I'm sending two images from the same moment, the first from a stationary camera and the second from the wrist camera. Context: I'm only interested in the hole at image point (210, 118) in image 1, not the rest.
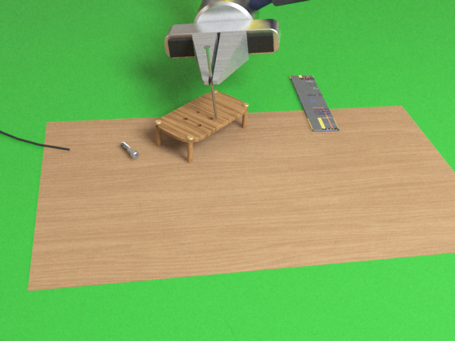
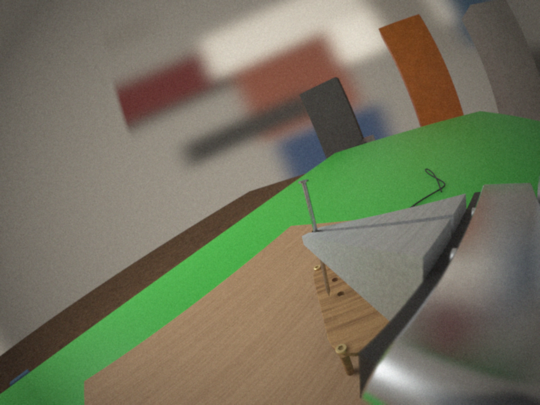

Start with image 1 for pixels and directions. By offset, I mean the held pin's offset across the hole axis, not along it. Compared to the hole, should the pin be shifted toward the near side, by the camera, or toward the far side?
Toward the far side, 5.1 mm.
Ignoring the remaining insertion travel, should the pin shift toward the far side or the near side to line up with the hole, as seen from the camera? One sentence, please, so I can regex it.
It should shift toward the far side.
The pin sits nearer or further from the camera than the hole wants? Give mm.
Nearer, 5.1 mm.
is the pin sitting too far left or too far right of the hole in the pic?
too far right
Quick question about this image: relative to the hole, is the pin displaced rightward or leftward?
It's displaced rightward.
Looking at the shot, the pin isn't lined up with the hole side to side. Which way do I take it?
Left
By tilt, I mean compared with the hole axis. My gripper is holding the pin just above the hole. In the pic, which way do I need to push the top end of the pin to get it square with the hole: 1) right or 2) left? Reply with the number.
1
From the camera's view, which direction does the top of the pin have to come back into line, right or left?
Right
